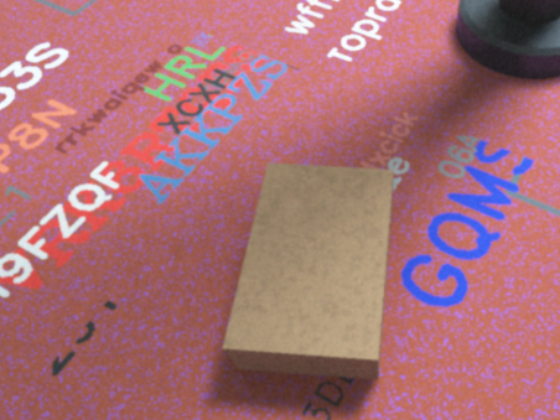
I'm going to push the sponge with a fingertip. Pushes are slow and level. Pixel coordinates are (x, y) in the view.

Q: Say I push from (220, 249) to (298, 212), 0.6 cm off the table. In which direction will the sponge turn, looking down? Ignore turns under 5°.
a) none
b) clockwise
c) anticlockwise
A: b
